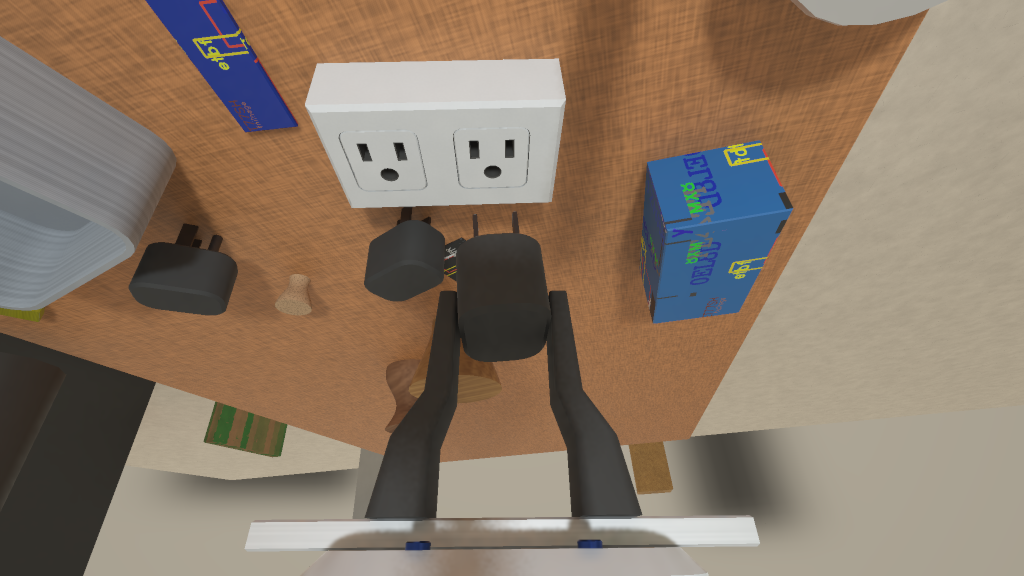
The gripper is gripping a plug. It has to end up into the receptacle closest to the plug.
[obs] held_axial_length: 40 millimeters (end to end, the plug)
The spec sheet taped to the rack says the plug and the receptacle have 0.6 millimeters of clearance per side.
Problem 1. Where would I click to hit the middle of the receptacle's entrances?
[492, 160]

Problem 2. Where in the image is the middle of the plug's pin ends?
[495, 228]

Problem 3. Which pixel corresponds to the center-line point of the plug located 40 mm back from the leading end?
[505, 338]

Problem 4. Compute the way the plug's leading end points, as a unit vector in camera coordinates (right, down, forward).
[-0.09, -0.86, 0.50]

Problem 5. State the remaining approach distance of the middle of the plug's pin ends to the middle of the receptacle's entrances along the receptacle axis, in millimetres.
31.3 mm

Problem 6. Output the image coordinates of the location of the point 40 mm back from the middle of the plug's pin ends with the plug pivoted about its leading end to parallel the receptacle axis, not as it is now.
[499, 338]

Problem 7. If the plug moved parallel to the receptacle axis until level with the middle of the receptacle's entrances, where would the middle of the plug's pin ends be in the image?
[492, 161]

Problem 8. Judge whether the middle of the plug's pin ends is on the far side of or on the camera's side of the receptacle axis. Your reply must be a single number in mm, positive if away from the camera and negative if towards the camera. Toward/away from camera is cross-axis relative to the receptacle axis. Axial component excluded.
0.7

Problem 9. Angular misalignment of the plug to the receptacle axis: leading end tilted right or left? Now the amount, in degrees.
left, 2 degrees

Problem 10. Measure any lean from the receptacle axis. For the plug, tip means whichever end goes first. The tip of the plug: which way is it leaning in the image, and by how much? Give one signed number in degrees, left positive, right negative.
2°

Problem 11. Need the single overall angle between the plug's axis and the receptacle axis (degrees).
2 degrees
